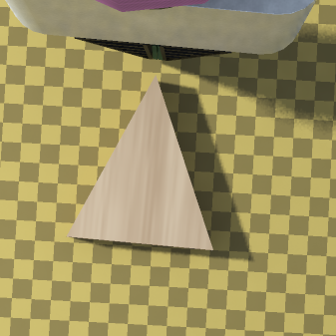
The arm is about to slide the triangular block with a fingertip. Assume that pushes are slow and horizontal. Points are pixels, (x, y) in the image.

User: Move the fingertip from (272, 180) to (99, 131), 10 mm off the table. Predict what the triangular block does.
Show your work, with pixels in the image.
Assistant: In the image, it goes mostly left.
The center of mass is at (145, 188).
The push's line passes above the center of mass.
Pushing left, above the center of mass, turns it counterclockwise.
Answer: It slides, and turns counterclockwise by about 45° (seen from above).
